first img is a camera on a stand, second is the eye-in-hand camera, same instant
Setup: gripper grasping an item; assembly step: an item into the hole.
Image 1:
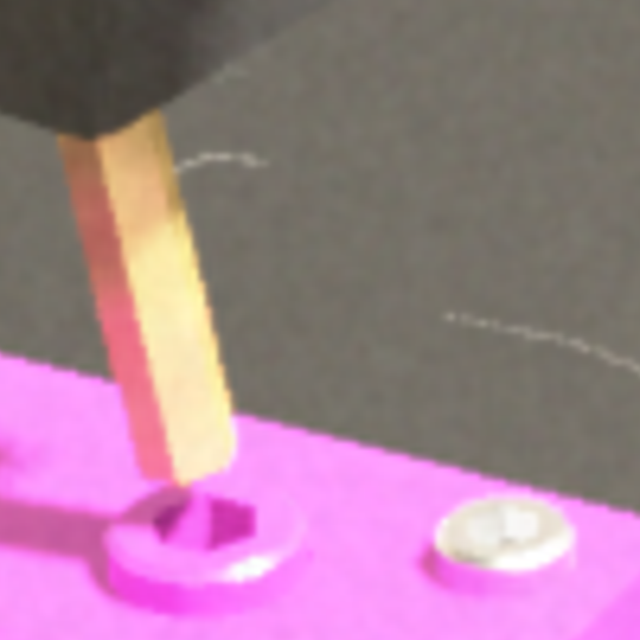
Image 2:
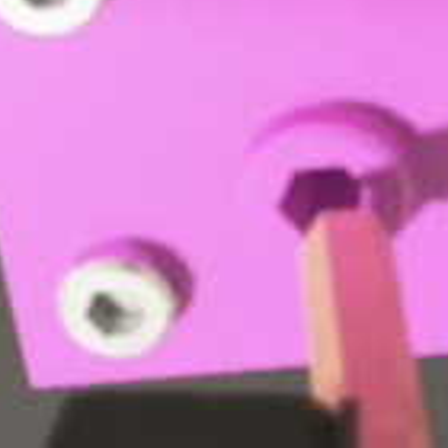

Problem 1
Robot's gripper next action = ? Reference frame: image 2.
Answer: Swing the item's rear end 8.5 degrees to the left and 2.7 degrees further from the camera, pivoting on its tip. Twist it 7.5 degrees anticlockwise, as seen from its rear end. Move the item 0.11 cm to the left. Then slide it straight in.
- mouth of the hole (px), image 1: [205, 523]
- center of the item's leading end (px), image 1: [189, 466]
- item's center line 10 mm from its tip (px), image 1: [138, 251]
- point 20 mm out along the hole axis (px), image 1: [170, 95]
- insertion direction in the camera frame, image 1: [0.03, 0.87, 0.49]
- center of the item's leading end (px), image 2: [345, 243]
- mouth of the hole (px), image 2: [325, 203]
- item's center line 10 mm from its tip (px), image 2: [367, 396]
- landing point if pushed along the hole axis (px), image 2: [348, 213]
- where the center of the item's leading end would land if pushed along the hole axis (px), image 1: [193, 510]

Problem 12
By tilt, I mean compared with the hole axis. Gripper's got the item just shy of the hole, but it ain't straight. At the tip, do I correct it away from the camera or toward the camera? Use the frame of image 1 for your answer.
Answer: Away
